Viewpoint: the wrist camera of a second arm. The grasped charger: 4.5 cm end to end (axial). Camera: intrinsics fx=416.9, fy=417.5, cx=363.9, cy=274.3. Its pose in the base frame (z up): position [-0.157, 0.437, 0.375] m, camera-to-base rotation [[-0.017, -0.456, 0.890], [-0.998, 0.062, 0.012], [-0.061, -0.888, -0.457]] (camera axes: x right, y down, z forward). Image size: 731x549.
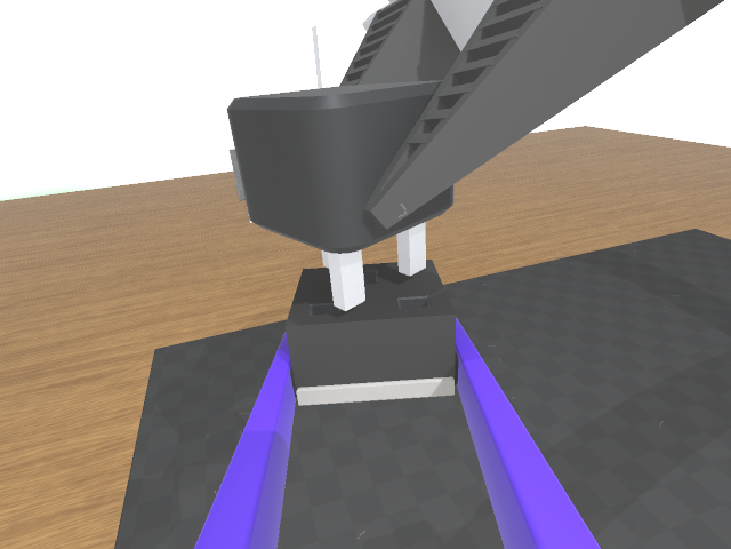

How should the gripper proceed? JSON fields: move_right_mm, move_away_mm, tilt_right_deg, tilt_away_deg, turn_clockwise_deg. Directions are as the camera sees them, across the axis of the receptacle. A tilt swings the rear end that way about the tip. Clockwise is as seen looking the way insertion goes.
{"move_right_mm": 2.7, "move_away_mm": -0.4, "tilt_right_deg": 0, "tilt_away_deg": 2, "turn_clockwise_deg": 43}
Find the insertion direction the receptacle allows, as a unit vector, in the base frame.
[-0.06, -0.01, -1.00]
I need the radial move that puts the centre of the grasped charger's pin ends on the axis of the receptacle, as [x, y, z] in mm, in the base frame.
[-0.4, -2.7, 0.1]
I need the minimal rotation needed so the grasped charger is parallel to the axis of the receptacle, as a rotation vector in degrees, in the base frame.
[0, 2, 0]
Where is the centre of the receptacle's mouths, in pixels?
[368, 288]
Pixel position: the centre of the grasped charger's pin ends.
[357, 276]
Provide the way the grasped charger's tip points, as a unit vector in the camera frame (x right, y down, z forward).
[0.08, 0.90, 0.44]
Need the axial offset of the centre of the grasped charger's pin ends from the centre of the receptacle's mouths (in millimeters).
4
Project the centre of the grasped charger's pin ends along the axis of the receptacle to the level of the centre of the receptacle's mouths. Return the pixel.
[358, 288]
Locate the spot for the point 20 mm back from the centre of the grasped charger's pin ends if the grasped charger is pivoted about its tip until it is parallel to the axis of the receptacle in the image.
[350, 200]
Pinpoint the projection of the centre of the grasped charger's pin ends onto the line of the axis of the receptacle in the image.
[367, 276]
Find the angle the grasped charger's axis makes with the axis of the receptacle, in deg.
2
